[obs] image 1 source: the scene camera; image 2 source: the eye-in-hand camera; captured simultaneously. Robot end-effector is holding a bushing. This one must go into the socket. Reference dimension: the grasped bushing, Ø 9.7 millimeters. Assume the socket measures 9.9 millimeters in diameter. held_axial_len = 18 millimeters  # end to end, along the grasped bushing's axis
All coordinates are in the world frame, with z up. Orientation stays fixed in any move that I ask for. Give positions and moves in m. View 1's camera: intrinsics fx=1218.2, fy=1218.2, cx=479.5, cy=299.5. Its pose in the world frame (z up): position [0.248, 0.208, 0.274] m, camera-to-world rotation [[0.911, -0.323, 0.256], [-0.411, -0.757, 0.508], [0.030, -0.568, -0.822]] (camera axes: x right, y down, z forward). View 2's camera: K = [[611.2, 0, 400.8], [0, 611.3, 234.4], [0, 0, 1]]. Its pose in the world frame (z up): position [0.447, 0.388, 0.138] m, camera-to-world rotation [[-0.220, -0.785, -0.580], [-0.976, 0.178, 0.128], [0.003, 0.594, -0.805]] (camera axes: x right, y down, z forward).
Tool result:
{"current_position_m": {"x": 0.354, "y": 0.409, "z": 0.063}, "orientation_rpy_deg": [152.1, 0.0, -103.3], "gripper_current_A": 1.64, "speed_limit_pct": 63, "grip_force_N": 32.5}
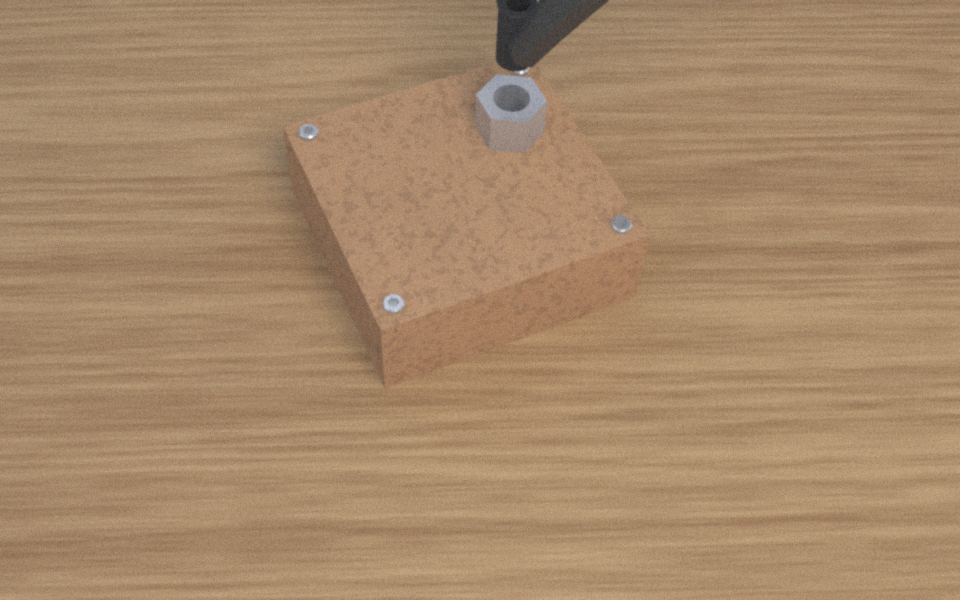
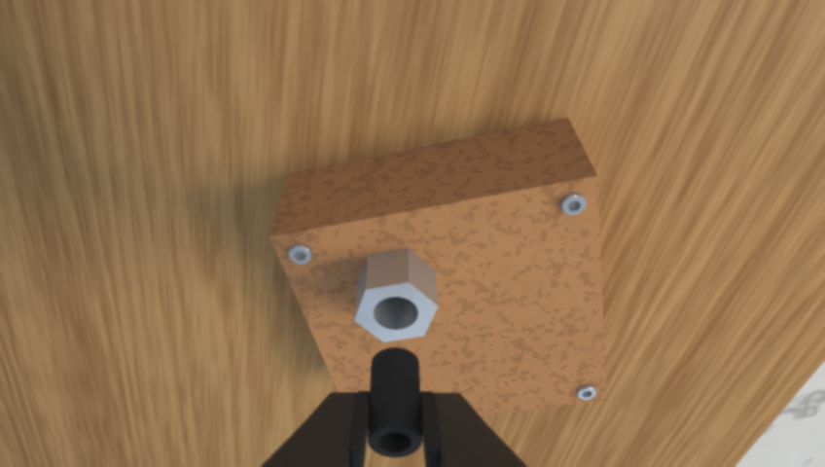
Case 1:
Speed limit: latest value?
63%
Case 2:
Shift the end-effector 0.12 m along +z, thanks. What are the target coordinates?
{"x": 0.354, "y": 0.409, "z": 0.183}
